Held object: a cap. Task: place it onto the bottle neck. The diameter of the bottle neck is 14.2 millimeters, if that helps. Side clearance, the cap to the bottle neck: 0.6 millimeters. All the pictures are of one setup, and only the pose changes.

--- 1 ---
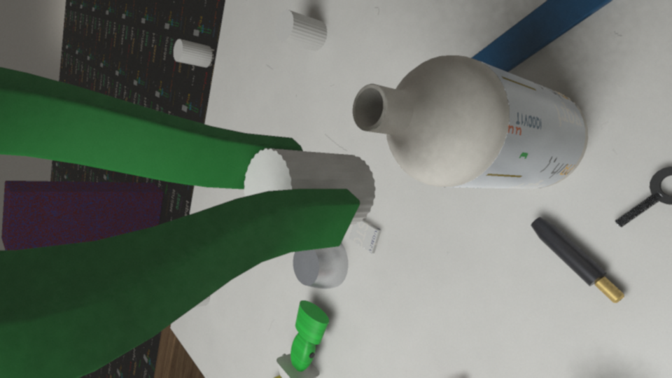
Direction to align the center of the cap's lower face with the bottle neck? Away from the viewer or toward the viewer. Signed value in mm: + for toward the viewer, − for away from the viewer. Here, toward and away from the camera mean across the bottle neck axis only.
2.7

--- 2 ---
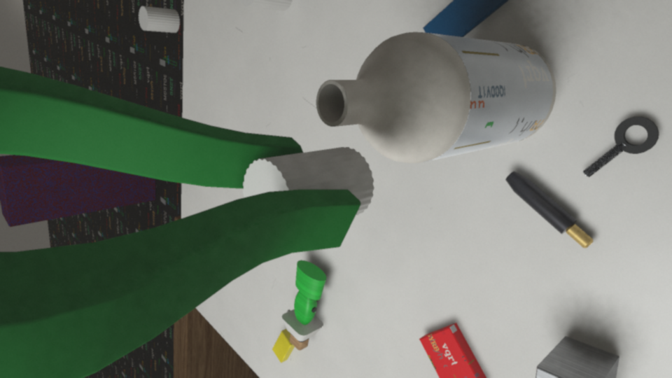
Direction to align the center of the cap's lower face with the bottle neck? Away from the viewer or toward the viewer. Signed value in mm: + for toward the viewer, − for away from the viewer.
-2.9

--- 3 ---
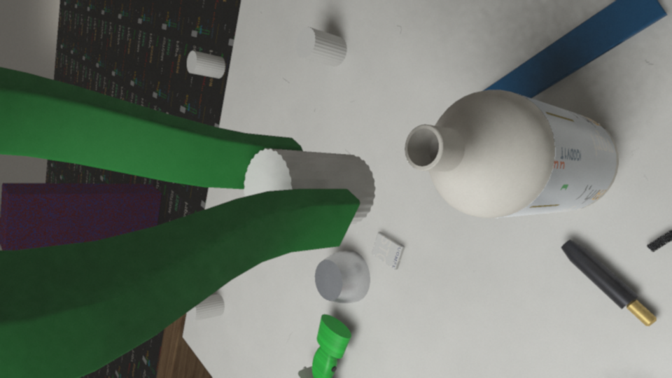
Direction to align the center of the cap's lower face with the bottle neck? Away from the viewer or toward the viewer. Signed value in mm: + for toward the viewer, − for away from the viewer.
14.5

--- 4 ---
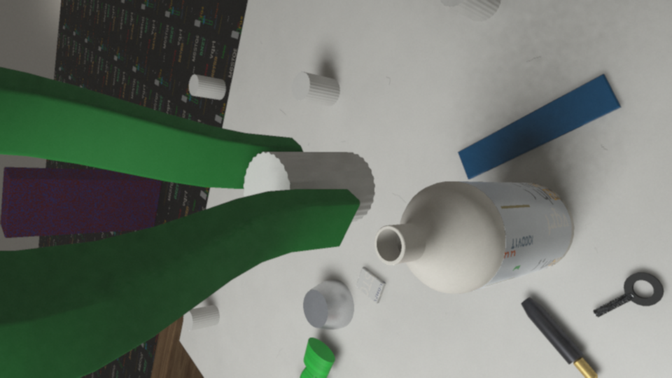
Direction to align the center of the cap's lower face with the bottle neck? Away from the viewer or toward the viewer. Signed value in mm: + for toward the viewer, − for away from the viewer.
-8.4

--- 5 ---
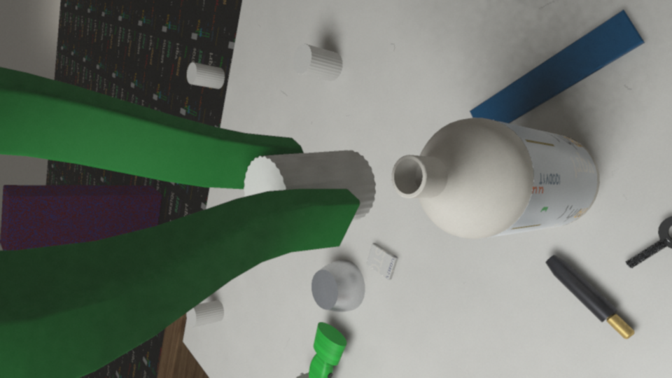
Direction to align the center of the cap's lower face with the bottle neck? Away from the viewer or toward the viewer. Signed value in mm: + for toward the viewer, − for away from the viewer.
5.7

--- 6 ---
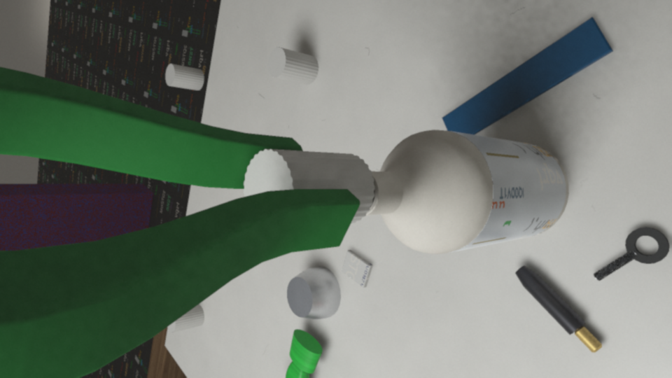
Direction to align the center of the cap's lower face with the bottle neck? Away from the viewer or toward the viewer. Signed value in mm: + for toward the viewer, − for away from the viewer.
-0.4

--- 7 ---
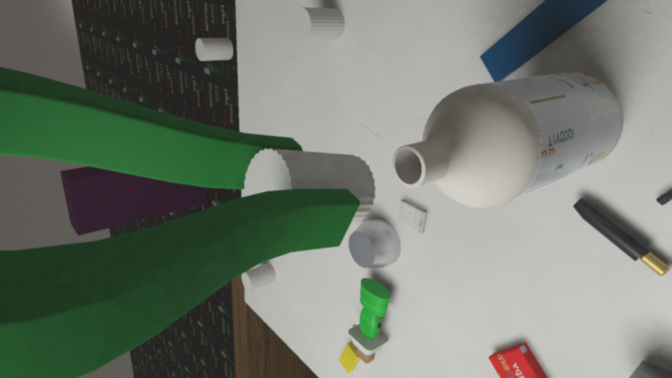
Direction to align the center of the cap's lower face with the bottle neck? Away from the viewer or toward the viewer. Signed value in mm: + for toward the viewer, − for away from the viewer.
5.1

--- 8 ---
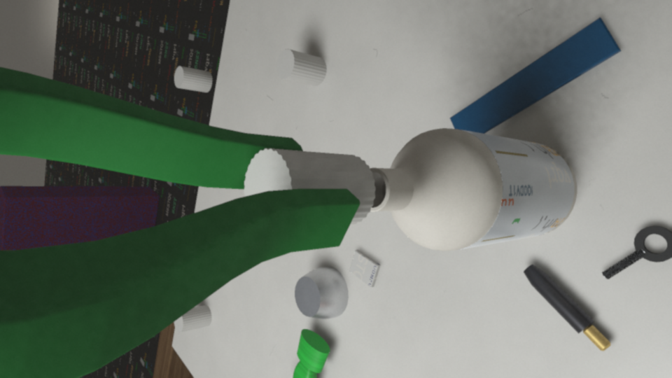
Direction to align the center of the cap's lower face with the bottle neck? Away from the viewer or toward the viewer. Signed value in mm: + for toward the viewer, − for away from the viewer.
0.0
